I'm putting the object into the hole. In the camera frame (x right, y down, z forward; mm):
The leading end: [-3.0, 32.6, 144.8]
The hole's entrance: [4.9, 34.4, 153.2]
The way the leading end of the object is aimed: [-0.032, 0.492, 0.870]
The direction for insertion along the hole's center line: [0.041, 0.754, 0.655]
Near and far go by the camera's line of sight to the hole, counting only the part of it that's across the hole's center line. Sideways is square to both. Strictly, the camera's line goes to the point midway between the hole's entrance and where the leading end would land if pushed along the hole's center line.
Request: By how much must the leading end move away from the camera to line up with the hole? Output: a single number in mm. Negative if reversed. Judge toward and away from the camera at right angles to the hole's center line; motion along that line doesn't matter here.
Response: +4.8
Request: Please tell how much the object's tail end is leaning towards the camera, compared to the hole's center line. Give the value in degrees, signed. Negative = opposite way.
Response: +20
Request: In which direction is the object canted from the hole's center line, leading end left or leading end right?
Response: Left
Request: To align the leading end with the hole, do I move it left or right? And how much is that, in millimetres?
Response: 7.8 mm right
